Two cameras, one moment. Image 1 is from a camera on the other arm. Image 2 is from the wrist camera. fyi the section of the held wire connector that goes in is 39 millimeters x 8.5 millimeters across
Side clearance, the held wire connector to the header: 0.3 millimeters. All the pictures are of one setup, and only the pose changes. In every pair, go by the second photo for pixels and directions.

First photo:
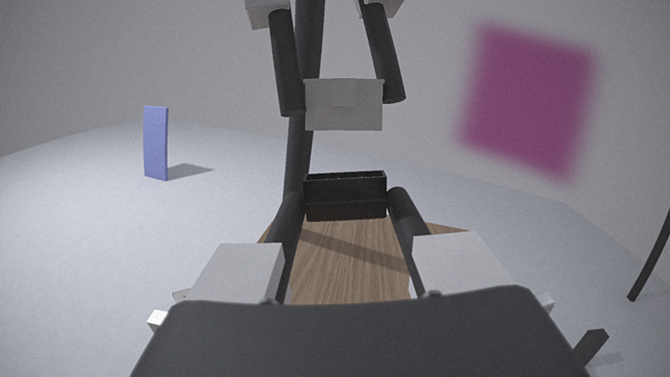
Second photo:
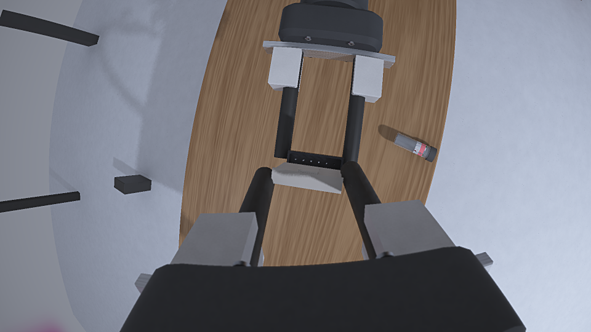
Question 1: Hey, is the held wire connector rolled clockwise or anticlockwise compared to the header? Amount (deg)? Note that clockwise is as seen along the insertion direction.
0 degrees
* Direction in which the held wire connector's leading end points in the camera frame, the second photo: [0.16, -0.16, 0.98]

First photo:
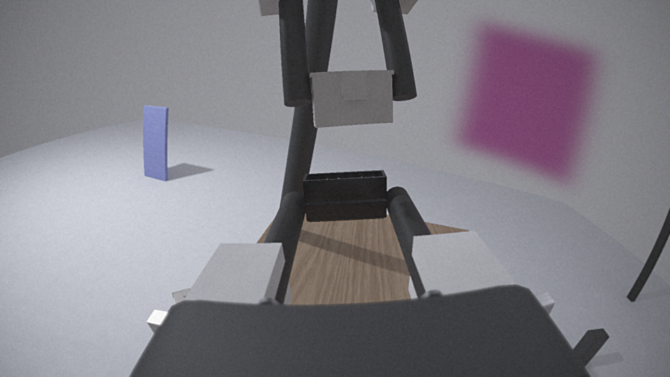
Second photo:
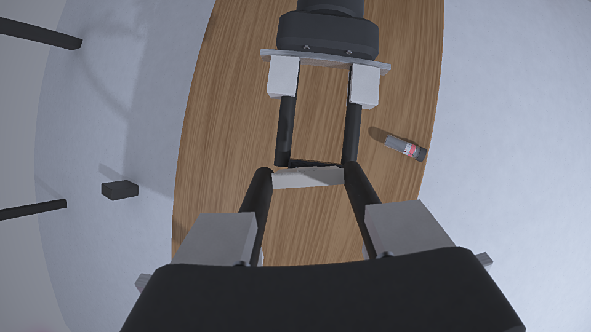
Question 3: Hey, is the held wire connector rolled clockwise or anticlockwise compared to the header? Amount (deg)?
10 degrees anticlockwise
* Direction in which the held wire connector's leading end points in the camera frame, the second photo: [0.03, -0.07, 1.00]

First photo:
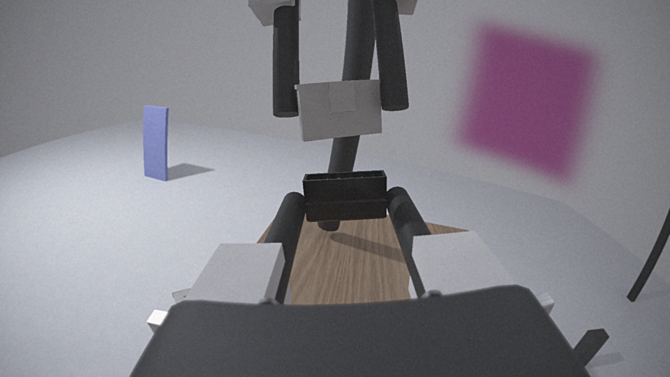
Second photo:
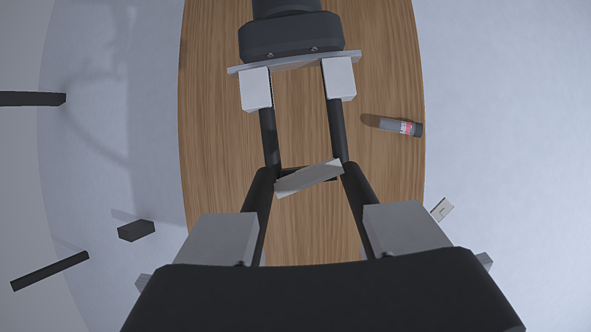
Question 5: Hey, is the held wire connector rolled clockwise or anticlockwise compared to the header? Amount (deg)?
15 degrees anticlockwise
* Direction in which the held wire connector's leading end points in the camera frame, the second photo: [0.03, -0.07, 1.00]

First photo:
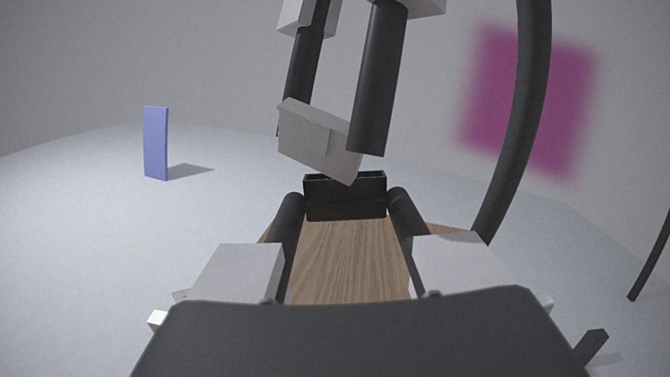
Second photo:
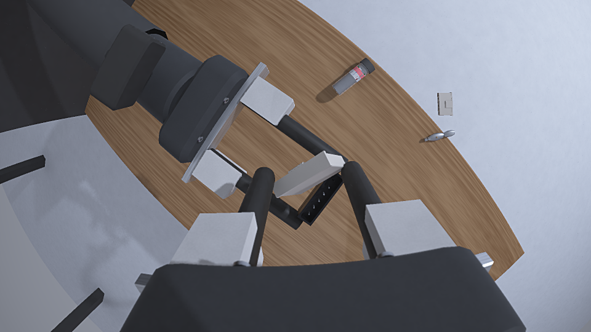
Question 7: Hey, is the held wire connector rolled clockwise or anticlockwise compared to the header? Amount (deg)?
24 degrees clockwise
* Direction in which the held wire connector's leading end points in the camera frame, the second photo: [0.53, 0.04, 0.84]

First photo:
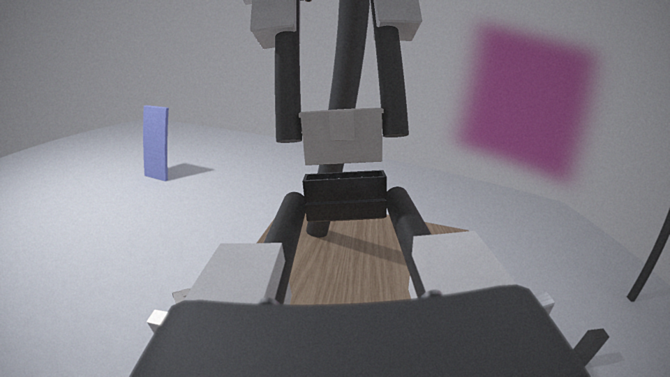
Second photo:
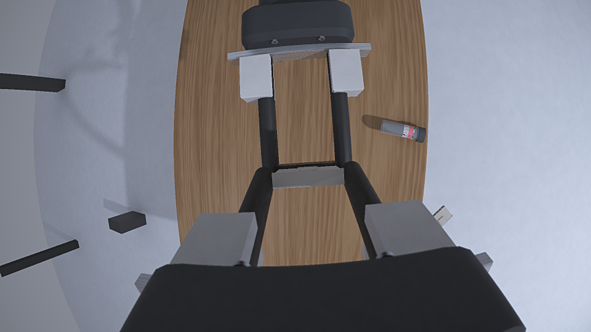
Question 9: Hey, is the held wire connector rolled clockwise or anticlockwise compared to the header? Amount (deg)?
0 degrees
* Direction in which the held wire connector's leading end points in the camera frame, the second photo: [0.03, -0.07, 1.00]

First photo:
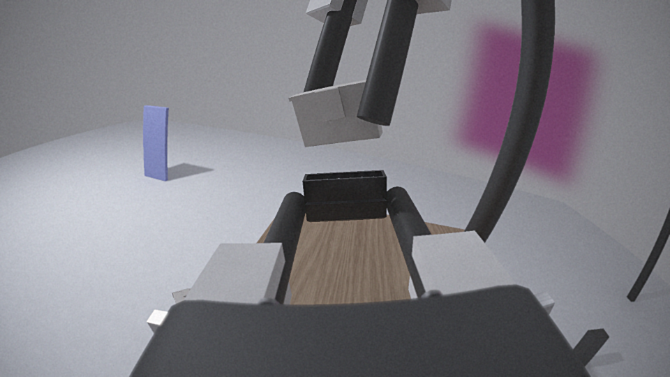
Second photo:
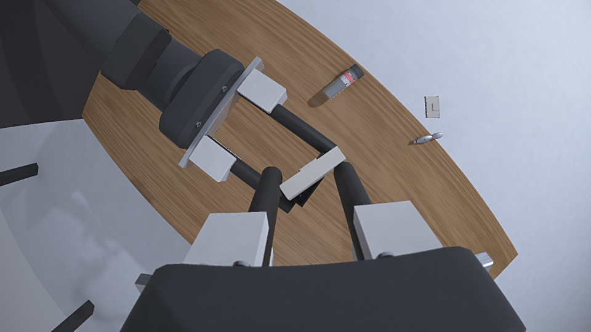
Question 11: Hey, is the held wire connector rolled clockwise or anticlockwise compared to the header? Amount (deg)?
19 degrees clockwise
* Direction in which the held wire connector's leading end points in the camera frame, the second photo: [-0.03, 0.20, 0.98]
